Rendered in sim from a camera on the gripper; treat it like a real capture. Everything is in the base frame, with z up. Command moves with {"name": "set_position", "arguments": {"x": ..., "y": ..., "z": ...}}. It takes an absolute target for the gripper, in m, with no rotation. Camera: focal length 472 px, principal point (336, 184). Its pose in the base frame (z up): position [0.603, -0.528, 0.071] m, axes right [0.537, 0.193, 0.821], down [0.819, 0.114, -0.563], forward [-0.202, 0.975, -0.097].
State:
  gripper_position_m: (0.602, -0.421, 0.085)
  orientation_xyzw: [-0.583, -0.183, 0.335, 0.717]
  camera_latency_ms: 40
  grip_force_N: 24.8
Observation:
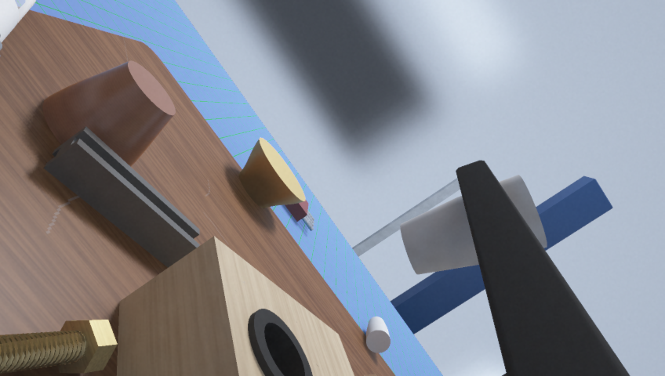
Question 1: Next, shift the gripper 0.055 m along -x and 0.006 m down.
{"name": "set_position", "arguments": {"x": 0.547, "y": -0.421, "z": 0.079}}

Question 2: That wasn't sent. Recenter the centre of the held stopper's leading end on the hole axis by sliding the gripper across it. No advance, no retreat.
{"name": "set_position", "arguments": {"x": 0.606, "y": -0.421, "z": 0.085}}
